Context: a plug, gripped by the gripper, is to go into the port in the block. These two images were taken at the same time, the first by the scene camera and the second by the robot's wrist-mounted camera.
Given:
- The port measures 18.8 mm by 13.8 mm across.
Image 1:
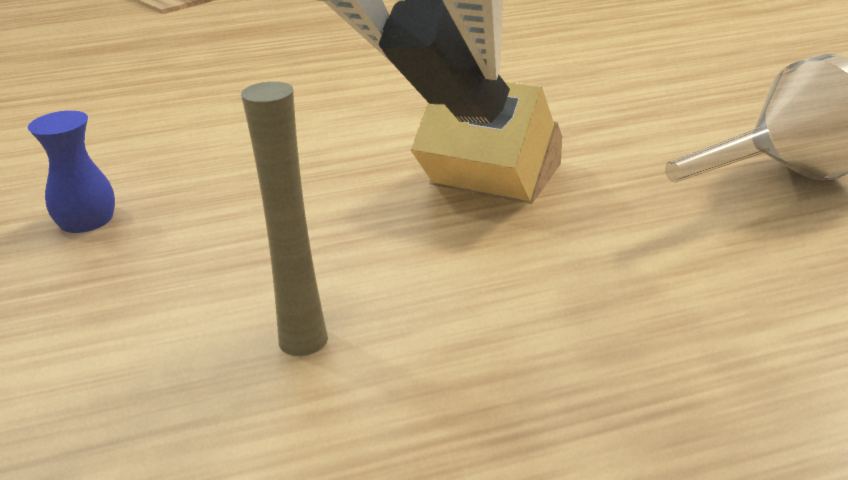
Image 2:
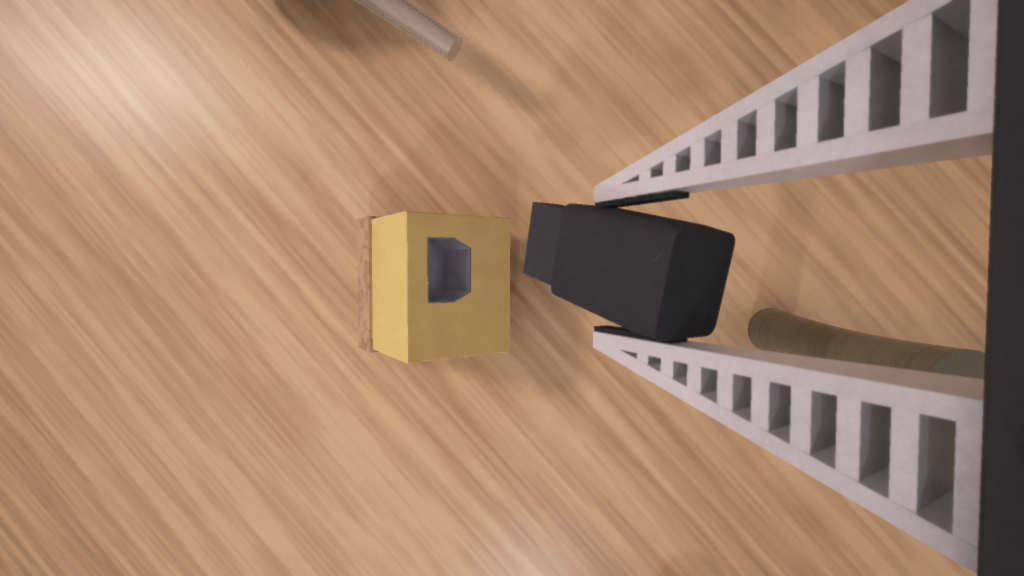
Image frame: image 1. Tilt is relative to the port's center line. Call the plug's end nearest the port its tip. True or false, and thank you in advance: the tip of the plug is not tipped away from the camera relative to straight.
True
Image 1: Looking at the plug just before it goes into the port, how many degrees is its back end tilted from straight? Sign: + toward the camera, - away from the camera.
-9°
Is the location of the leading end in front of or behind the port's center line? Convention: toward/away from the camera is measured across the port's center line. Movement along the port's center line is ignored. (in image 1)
in front
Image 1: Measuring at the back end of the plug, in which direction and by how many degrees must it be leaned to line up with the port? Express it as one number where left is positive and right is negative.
-10°
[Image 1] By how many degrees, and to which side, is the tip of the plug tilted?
10° to the right
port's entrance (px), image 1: (490, 110)
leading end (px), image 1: (481, 105)
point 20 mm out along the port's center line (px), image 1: (477, 83)
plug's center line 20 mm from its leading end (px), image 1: (454, 73)
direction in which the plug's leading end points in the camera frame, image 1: [0.49, 0.42, 0.76]
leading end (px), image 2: (548, 238)
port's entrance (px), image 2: (449, 270)
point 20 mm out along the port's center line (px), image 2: (483, 270)
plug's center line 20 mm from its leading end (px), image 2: (599, 255)
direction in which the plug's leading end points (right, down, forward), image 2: [-0.52, -0.26, 0.81]
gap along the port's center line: 3.0 cm
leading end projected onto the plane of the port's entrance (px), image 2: (489, 243)
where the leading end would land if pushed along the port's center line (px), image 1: (500, 145)
